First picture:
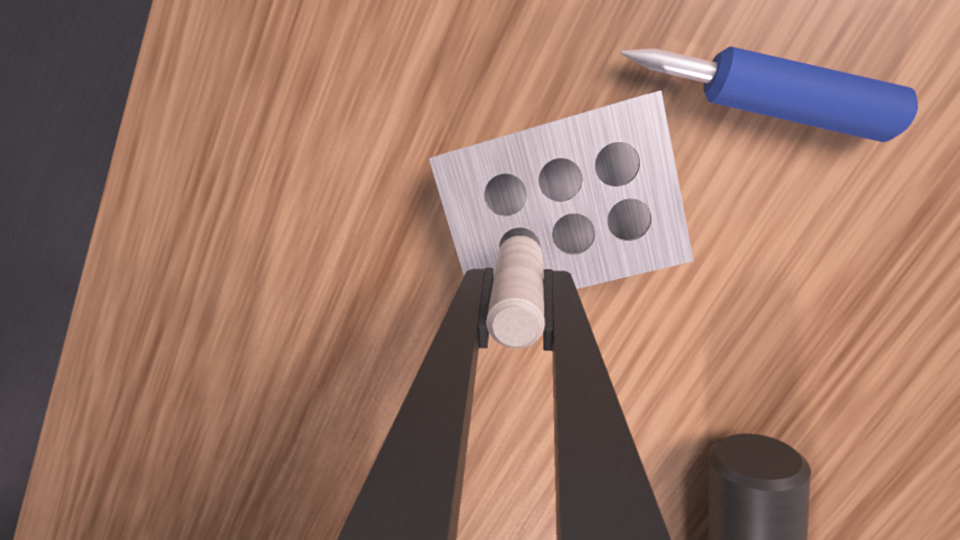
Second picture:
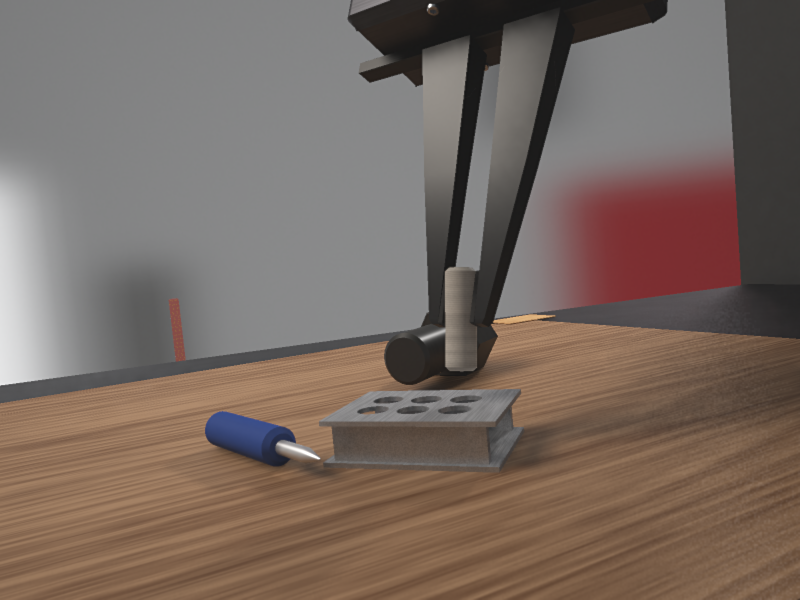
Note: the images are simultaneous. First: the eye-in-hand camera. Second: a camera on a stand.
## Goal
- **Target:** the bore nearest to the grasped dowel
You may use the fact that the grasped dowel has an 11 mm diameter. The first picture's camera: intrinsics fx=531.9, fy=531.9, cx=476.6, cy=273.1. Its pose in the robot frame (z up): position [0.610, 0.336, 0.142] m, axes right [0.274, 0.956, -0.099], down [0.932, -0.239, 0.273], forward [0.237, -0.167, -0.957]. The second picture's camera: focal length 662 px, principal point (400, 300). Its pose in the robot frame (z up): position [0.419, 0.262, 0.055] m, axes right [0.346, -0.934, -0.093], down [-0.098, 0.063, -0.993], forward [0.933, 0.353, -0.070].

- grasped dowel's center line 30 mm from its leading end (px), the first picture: (516, 311)
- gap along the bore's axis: 10.4 mm
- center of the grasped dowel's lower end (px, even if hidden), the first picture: (520, 254)
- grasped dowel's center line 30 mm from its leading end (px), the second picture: (460, 285)
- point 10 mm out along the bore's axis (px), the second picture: (463, 371)
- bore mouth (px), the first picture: (519, 248)

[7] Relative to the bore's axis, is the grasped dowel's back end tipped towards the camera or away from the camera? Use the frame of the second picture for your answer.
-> away

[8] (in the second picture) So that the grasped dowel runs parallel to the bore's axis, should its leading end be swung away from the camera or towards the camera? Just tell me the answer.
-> away
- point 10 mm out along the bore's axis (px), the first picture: (518, 257)
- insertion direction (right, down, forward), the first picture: [0.10, -0.27, 0.96]
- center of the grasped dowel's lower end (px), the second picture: (461, 370)
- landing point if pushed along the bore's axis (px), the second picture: (463, 399)

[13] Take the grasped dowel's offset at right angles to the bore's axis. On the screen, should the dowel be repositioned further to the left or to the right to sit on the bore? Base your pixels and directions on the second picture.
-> It should be repositioned further to the right.

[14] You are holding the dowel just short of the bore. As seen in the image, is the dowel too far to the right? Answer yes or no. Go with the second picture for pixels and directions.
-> No
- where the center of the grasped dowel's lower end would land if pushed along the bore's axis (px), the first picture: (521, 245)
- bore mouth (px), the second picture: (465, 399)

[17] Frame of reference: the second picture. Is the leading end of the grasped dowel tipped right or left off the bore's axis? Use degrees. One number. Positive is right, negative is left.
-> -4.6

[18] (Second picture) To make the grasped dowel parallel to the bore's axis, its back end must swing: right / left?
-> left

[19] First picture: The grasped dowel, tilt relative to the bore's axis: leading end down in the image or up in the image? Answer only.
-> up
